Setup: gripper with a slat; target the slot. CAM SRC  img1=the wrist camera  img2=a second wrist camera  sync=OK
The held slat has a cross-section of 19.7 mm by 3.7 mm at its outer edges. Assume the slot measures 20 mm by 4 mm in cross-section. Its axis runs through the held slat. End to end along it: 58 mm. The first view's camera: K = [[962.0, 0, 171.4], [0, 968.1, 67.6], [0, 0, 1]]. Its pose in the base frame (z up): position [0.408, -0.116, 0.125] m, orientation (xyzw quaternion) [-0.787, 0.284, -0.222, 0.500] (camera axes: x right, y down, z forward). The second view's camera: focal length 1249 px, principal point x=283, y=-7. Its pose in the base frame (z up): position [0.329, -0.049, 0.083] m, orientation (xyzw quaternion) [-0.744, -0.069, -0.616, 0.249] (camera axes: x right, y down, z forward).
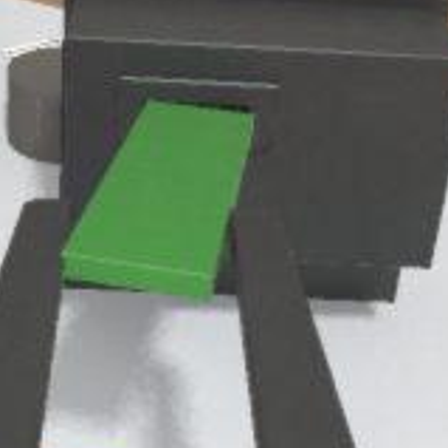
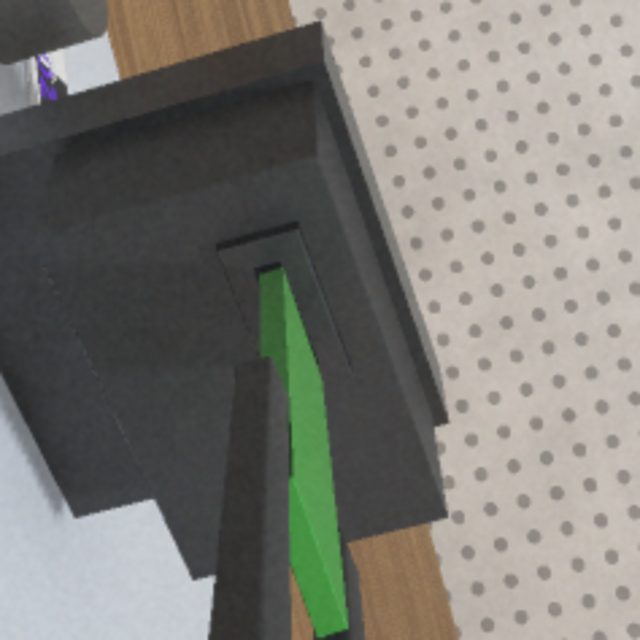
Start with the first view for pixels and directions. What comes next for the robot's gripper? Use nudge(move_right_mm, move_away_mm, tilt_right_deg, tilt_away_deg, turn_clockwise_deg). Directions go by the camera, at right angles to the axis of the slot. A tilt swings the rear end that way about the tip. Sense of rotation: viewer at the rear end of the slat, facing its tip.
nudge(-0.6, 0.5, 10, 7, 0)
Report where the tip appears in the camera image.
x=200, y=116
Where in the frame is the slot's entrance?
x=196, y=114
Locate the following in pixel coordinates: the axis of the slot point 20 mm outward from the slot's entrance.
x=201, y=167
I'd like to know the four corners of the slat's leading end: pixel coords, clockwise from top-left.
x=148, y=100, x=254, y=114, x=252, y=133, x=147, y=118
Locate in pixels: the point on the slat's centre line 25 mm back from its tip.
x=177, y=172
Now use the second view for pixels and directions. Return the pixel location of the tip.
x=291, y=327
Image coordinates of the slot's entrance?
x=286, y=317
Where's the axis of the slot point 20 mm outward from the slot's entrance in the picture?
x=286, y=404
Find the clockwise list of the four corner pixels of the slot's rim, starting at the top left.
x=253, y=269, x=278, y=262, x=317, y=363, x=293, y=369
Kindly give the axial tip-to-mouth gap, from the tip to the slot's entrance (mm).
2.2
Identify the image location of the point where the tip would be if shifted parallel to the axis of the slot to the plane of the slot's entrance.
x=291, y=318
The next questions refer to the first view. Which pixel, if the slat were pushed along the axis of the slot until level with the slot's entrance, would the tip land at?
x=199, y=111
